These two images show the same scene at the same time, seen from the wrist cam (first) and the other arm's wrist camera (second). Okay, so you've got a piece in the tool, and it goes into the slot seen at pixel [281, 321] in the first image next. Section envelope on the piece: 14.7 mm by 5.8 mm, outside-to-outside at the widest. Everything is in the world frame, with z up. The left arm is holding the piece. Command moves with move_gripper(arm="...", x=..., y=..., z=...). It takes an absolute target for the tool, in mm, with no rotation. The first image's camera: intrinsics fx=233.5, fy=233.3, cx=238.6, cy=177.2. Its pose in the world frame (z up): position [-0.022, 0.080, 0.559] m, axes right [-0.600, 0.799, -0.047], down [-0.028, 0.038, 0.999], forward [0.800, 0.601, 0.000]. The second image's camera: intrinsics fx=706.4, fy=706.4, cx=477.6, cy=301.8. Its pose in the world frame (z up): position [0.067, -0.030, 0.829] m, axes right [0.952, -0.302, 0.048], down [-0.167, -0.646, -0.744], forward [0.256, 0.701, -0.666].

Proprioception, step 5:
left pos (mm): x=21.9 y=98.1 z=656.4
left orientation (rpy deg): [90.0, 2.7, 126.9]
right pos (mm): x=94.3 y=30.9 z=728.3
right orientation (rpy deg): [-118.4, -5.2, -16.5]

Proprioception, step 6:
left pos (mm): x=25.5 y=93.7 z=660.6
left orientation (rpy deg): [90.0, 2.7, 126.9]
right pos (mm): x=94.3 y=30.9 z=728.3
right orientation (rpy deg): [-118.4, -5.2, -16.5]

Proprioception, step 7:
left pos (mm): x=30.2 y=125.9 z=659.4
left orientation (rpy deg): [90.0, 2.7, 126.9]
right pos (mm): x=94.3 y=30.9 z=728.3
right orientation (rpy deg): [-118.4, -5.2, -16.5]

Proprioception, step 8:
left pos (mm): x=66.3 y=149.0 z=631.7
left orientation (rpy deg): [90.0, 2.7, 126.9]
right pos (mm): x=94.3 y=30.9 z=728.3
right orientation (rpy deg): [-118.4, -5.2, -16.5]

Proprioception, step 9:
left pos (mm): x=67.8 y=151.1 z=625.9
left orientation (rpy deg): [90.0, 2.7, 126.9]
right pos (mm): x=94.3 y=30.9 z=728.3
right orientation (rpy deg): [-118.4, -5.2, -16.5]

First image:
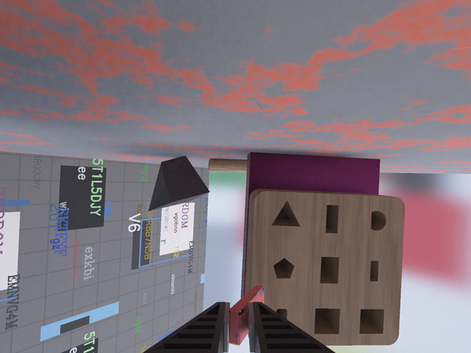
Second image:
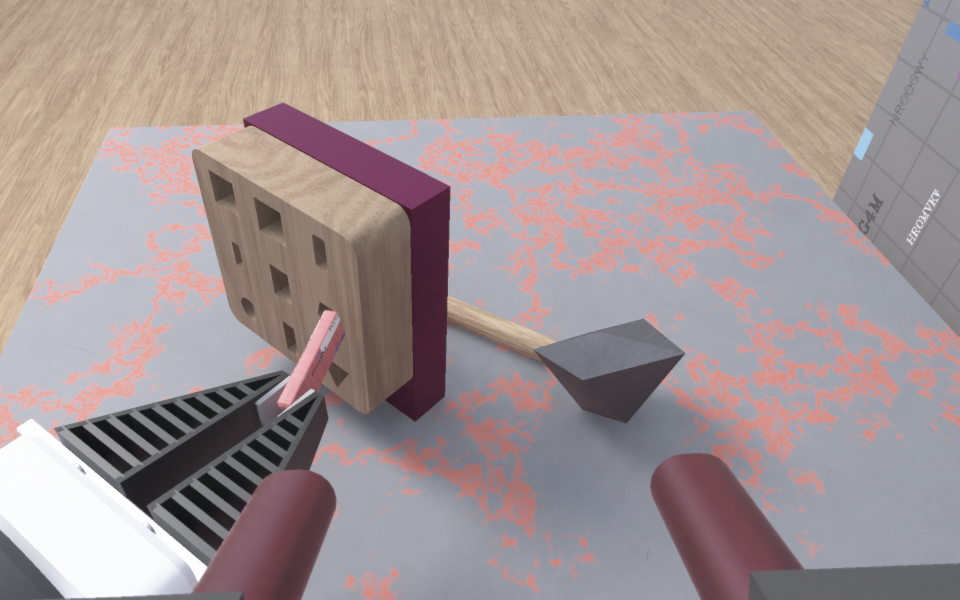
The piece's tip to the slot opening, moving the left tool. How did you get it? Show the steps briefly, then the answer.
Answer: Now at x=67.8 y=151.1 z=625.9
Move by x=-1.5 y=19.1 z=19.9
x: 67.8 - 1.5 = 66.3
y: 151.1 + 19.1 = 170.2
z: 625.9 + 19.9 = 645.8
So: move_gripper(arm="left", x=66.3, y=170.2, z=645.8)
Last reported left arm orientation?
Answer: [90.0, 2.7, 126.9]
